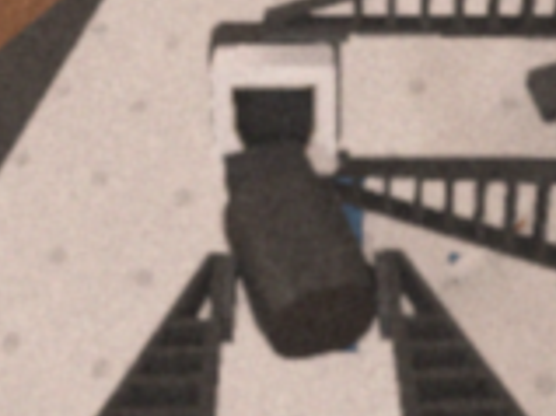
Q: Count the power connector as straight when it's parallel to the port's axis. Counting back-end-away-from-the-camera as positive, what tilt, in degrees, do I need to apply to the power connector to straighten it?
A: -13 degrees
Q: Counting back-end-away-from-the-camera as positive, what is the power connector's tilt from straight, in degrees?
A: 13 degrees
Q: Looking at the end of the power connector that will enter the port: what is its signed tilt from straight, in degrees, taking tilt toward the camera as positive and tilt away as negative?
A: 13°
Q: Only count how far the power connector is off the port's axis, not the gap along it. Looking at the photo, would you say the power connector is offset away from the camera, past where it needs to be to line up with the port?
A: Yes
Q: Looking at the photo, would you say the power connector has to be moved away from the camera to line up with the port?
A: No
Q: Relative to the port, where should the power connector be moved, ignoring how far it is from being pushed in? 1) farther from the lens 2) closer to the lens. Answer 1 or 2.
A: 2
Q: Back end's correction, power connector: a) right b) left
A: b
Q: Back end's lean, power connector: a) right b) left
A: a
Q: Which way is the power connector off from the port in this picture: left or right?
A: left
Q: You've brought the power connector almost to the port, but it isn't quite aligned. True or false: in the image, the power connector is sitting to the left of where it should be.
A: True
